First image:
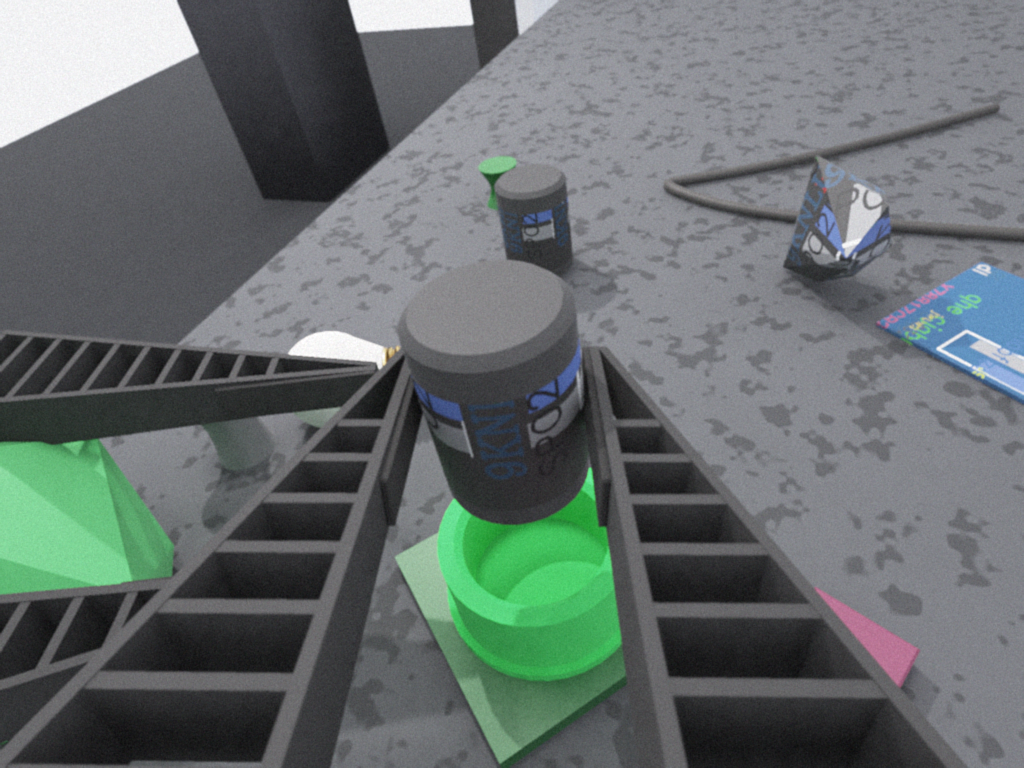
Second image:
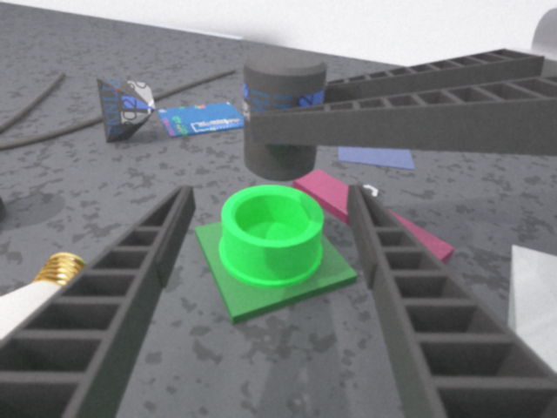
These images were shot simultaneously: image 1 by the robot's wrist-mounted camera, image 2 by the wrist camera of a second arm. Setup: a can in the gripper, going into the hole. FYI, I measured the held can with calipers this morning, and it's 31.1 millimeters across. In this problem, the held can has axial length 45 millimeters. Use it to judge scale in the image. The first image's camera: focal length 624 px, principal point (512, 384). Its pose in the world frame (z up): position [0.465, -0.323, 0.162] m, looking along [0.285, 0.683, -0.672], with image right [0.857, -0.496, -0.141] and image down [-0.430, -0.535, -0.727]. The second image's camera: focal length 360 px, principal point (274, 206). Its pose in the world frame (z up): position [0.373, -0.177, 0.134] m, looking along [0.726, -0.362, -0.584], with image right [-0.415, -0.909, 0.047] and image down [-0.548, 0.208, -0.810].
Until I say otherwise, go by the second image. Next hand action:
It's lined up and straight, so slide it straight in.

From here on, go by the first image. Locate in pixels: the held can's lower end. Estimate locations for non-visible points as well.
(518, 470)

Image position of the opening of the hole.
(533, 532)

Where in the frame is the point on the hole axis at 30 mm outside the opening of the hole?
(517, 453)

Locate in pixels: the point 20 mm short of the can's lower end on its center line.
(505, 406)

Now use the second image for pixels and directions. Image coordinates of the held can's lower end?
(279, 165)

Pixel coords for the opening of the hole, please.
(273, 212)

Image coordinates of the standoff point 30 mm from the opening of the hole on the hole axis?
(276, 157)

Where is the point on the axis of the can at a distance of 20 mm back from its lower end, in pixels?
(281, 122)

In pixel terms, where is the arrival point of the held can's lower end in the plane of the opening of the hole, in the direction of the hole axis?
(276, 213)

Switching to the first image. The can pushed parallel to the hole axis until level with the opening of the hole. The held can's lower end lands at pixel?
(533, 537)
